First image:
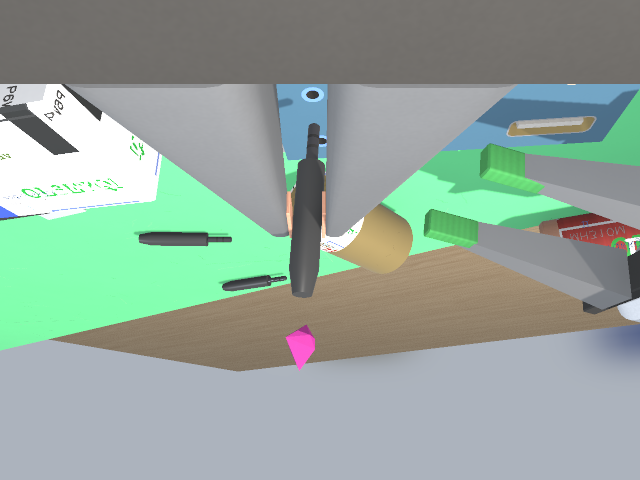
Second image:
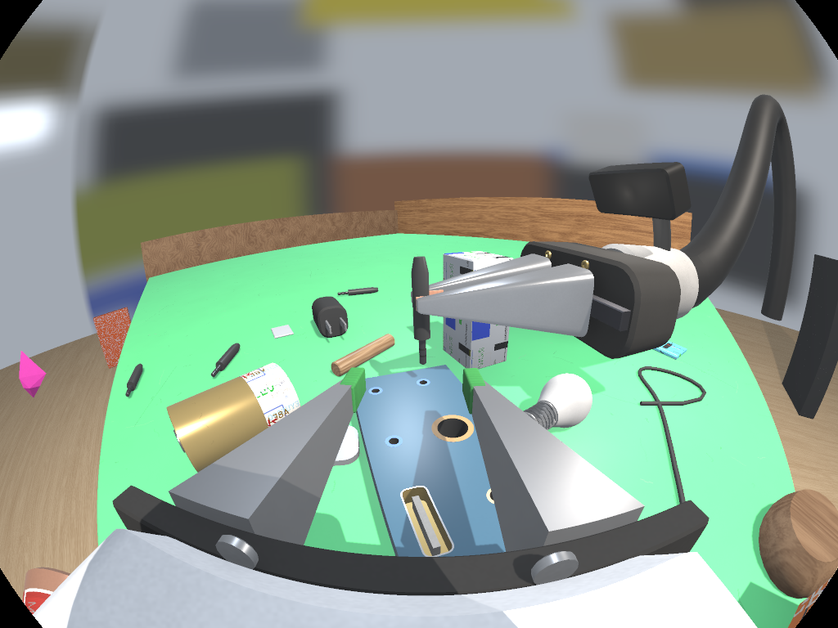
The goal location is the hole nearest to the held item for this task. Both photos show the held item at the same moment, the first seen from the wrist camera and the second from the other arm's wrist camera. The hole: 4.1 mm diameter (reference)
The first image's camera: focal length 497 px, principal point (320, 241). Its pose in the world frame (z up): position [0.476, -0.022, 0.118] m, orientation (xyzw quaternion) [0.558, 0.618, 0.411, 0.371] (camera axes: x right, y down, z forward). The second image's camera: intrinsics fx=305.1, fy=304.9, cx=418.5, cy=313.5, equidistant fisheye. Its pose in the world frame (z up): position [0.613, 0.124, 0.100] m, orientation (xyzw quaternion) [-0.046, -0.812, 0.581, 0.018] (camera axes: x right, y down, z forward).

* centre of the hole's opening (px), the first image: (312, 94)
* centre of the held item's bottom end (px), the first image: (314, 125)
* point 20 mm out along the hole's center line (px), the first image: (312, 149)
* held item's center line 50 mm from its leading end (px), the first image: (302, 284)
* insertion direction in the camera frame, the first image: [0.00, -0.92, 0.39]
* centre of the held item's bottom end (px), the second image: (423, 363)
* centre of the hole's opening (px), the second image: (423, 382)
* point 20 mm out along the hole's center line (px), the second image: (422, 347)
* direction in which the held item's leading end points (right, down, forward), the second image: [0.04, 0.96, 0.27]
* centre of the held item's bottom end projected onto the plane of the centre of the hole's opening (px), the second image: (423, 382)
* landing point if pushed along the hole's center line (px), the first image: (314, 94)
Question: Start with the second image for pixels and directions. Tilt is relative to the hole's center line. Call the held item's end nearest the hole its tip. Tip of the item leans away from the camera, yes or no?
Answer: No
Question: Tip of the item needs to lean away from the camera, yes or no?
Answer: Yes
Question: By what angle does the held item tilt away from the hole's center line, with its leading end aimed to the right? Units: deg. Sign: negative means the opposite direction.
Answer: 1
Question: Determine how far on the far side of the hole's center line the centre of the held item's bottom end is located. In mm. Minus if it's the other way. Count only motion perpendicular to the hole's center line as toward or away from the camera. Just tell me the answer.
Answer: -0.5
